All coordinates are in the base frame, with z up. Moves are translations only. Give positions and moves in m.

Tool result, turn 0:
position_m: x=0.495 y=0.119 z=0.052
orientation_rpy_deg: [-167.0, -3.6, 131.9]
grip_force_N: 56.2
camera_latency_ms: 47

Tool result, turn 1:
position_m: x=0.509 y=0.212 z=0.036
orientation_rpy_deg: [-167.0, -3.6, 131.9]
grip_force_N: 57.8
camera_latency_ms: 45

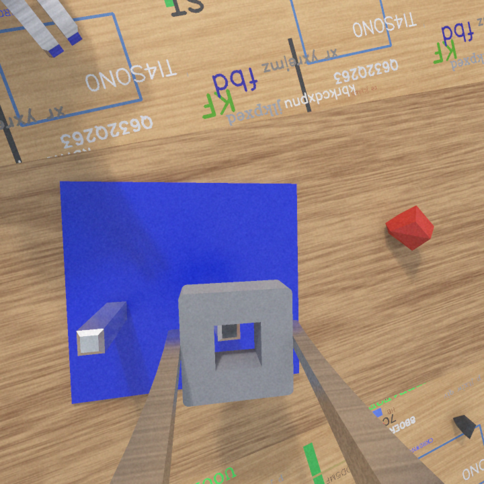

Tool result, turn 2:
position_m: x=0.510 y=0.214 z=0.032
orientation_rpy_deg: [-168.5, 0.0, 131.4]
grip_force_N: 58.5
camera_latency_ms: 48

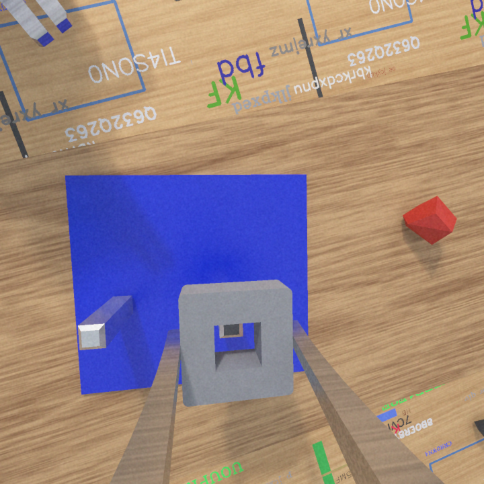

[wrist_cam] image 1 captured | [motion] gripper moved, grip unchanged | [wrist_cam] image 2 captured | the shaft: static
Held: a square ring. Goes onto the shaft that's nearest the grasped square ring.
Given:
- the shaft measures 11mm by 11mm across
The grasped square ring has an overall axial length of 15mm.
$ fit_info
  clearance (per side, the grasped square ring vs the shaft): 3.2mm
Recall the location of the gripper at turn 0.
x=0.495 y=0.119 z=0.052
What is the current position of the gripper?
x=0.510 y=0.214 z=0.032
